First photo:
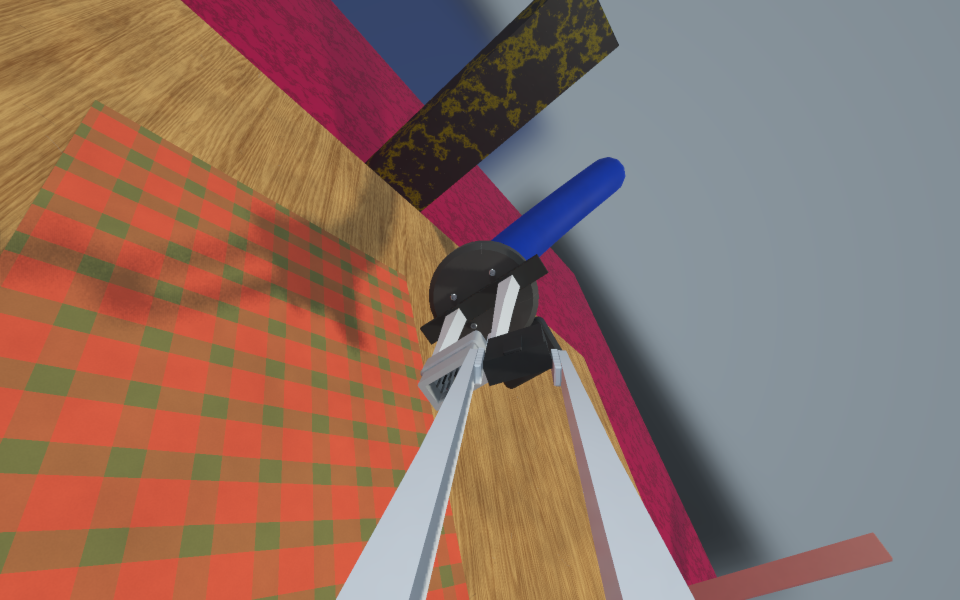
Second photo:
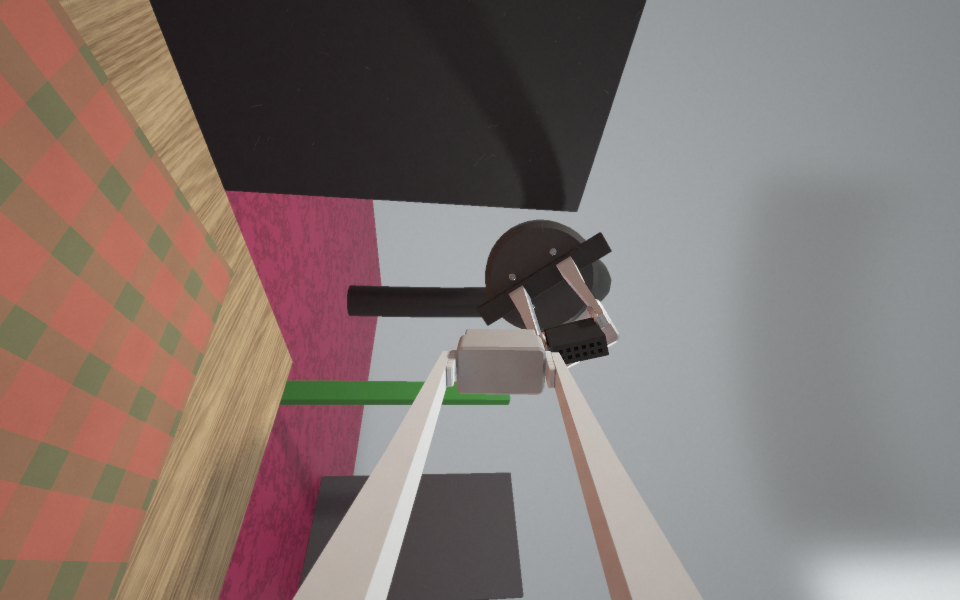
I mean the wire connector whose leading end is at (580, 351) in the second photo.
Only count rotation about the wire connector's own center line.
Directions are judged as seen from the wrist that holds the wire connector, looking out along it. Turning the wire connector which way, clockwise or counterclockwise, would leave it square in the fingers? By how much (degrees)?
Clockwise, 19°
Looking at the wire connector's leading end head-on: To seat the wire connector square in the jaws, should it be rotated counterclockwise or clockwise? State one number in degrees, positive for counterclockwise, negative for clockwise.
+19
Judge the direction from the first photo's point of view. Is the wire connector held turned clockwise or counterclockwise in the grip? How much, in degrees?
Counterclockwise, 19°
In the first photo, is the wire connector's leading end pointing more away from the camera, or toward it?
Away
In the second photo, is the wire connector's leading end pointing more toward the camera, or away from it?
Toward
